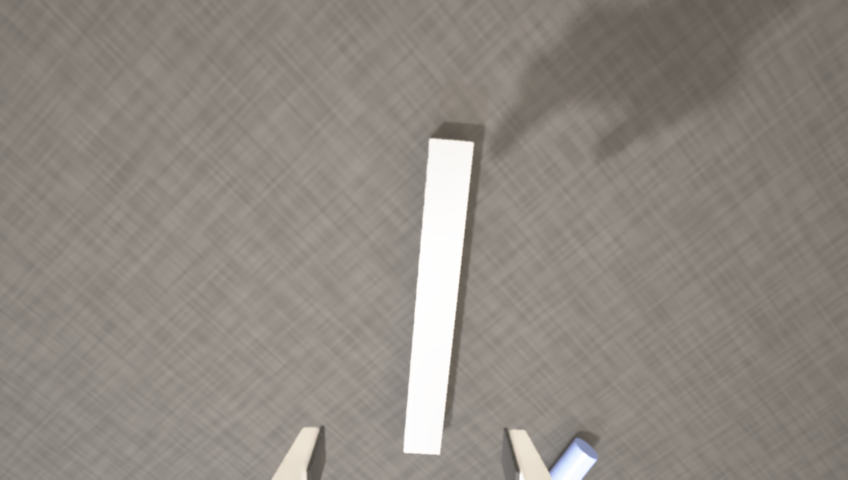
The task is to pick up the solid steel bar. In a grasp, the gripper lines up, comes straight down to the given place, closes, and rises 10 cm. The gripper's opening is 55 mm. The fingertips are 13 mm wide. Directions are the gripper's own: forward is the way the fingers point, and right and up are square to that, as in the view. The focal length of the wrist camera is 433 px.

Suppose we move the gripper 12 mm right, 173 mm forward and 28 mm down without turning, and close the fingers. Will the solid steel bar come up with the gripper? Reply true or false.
true
